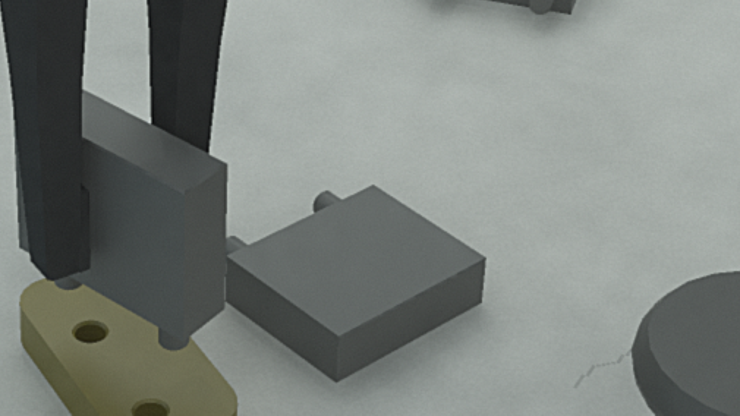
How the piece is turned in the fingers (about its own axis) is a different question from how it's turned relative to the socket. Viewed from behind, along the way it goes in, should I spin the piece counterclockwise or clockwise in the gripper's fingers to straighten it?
clockwise

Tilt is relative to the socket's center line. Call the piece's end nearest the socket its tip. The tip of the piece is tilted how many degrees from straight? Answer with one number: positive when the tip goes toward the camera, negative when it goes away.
-4°

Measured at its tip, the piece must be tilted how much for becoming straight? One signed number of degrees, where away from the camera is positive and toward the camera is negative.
-4°

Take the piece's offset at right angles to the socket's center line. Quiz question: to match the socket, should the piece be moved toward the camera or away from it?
Toward it

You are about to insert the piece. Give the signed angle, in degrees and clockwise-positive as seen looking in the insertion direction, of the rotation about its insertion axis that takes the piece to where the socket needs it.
+23°

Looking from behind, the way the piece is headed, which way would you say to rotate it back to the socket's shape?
Clockwise.

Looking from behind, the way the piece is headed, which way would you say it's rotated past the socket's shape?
Counterclockwise.
